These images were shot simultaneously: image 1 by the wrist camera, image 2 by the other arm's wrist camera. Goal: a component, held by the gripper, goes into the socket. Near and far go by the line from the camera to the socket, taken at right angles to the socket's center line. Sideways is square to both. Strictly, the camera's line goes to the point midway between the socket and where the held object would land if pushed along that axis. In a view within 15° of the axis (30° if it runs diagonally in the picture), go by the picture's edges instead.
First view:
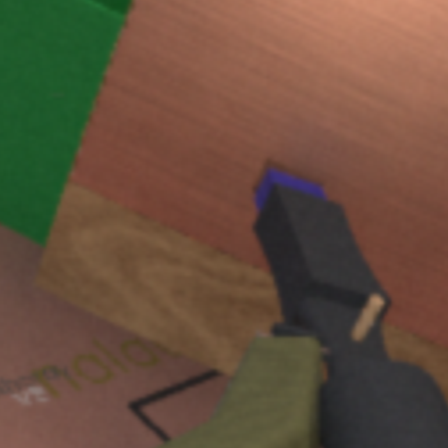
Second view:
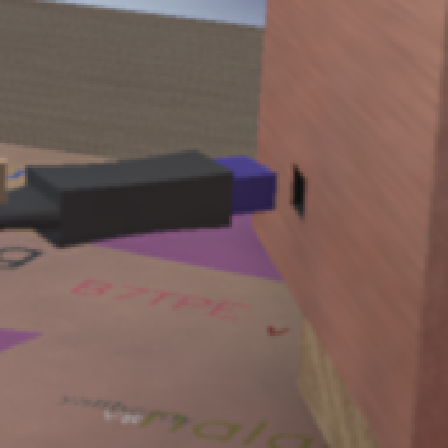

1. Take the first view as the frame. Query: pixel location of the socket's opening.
(288, 186)
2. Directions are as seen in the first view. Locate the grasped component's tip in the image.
(287, 191)
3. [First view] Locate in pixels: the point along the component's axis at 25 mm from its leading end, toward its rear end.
(319, 270)
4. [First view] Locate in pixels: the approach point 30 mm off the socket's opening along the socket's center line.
(263, 254)
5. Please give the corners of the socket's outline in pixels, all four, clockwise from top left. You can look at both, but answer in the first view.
(267, 157), (324, 182), (308, 216), (252, 190)
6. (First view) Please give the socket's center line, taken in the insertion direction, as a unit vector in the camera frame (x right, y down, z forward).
[0.00, -0.24, 0.97]
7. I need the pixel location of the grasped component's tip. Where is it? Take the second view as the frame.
(261, 182)
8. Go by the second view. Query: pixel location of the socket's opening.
(298, 191)
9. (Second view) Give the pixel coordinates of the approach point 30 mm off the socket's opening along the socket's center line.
(107, 190)
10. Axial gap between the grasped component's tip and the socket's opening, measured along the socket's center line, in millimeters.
6 mm
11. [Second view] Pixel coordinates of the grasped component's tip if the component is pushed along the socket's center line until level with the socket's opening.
(299, 182)
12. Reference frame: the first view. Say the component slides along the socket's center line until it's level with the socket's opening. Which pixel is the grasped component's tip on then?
(291, 179)
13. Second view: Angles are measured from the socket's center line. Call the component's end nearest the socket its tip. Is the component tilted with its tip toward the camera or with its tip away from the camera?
It's tilted 19° with its tip away from the camera.
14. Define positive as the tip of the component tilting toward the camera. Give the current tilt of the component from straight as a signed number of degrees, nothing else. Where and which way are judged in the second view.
-19
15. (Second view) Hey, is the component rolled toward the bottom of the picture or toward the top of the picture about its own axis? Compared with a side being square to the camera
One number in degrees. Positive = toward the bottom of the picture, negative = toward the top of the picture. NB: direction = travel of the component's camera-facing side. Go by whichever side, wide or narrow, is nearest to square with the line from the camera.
20
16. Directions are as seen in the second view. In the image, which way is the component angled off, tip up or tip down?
Tip up
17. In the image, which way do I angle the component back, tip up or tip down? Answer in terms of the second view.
Tip down
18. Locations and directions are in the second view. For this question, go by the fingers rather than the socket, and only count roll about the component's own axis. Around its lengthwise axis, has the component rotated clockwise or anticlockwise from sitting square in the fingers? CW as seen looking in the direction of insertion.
clockwise
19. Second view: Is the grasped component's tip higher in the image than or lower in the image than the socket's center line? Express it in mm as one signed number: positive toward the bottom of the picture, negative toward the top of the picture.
-1
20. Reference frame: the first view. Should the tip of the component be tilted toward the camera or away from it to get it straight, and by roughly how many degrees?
Away from the camera, 2°
